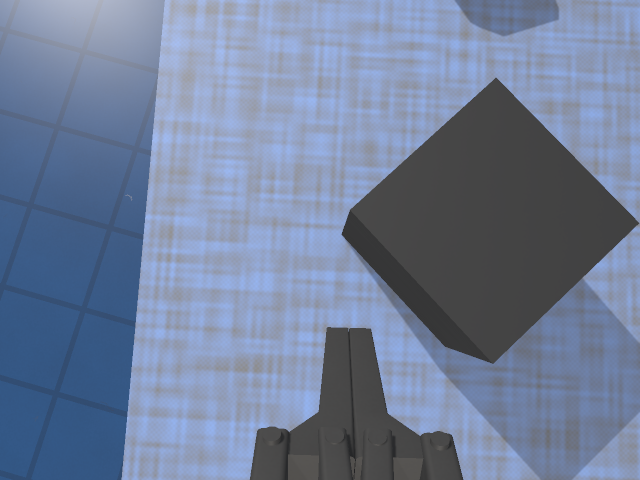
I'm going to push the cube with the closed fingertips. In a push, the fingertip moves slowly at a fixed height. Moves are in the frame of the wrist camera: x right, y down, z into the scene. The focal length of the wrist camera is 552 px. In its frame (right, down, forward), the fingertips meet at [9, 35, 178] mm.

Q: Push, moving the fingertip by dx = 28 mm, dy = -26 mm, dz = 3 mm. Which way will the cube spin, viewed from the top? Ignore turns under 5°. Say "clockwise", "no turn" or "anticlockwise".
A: no turn

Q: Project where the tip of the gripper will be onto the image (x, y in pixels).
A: [433, 268]

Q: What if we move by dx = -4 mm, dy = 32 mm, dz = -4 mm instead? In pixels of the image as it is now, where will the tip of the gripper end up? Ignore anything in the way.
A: [334, 453]

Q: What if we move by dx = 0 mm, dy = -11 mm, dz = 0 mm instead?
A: [347, 316]
